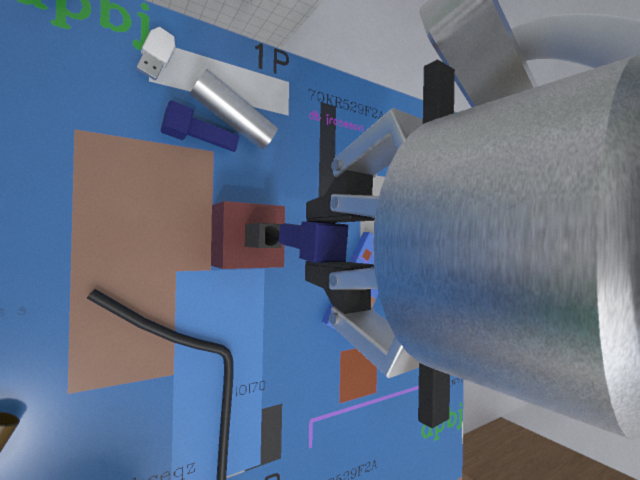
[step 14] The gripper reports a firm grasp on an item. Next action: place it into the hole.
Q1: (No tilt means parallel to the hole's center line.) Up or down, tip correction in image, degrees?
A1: Down 5°

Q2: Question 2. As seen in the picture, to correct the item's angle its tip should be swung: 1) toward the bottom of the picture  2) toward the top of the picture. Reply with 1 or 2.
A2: 1
